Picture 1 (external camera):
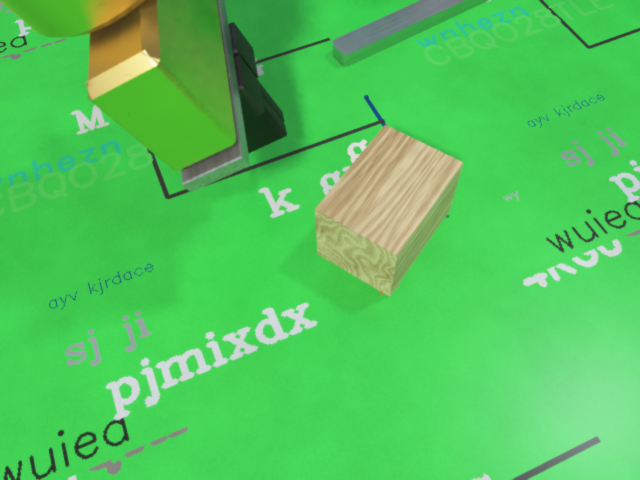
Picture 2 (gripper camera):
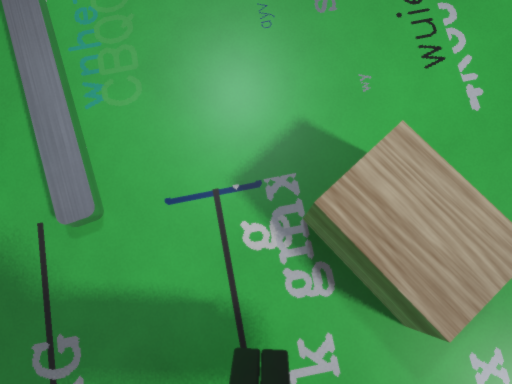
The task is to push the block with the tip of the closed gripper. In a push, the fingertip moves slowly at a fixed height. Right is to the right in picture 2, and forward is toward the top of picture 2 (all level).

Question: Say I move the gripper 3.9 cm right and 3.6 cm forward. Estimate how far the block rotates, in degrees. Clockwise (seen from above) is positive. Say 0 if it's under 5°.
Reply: 0
